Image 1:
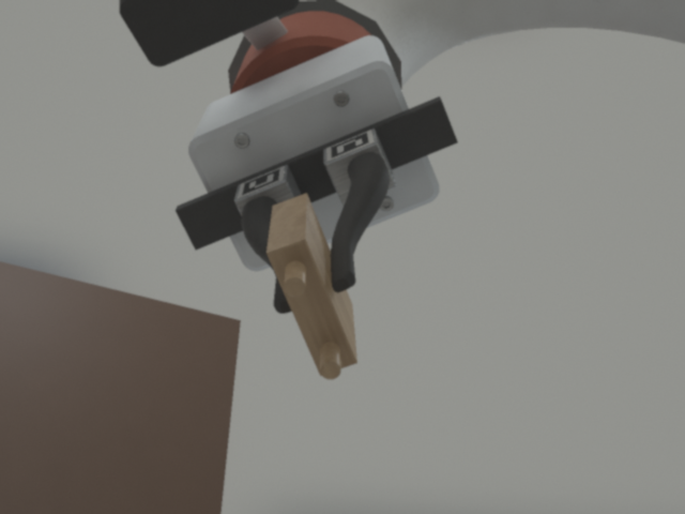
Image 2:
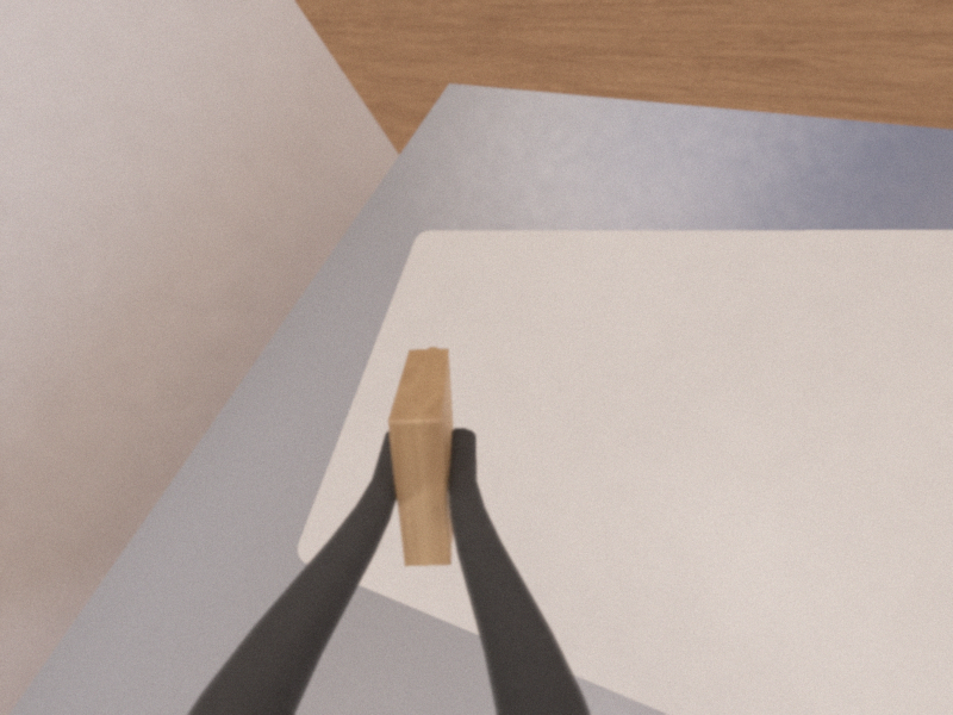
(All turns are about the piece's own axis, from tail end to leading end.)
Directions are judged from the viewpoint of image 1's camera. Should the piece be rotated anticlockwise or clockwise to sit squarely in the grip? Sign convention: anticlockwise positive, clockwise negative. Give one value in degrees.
2

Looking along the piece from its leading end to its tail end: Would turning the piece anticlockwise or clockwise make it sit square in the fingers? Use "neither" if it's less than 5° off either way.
neither

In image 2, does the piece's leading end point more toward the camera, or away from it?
Away

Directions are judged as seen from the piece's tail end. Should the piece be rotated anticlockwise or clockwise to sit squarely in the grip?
Clockwise
